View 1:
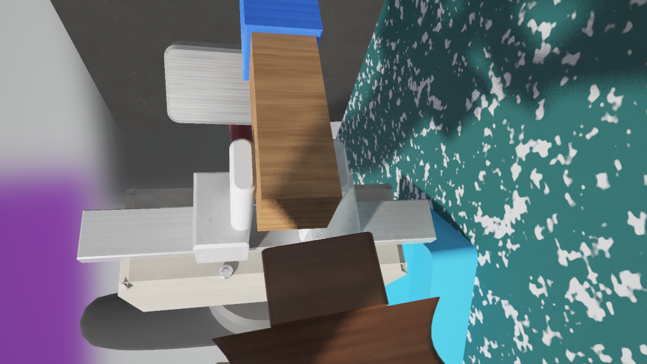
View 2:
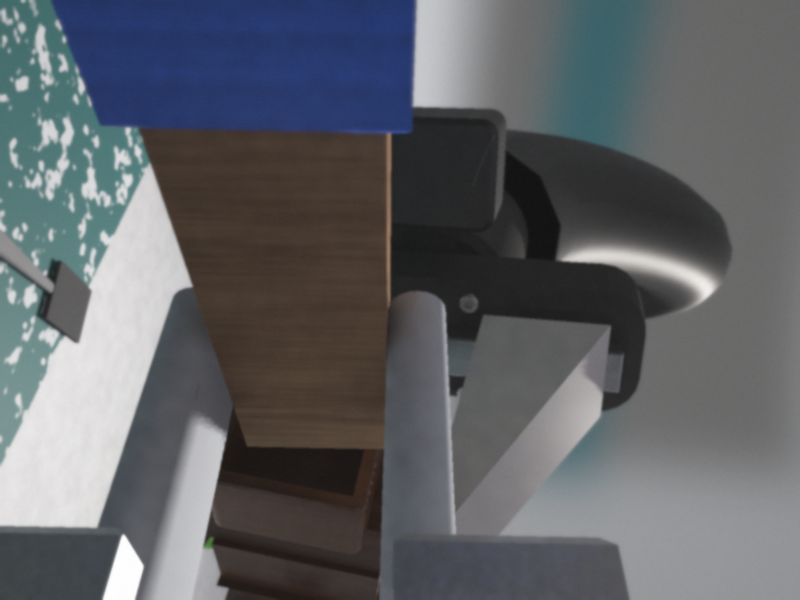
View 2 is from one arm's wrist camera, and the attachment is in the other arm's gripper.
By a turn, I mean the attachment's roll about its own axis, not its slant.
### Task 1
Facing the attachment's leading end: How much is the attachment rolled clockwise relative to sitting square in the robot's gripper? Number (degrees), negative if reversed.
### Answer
-2
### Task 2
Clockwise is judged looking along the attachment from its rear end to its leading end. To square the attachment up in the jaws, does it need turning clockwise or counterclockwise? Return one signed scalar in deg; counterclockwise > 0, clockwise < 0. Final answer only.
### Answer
2
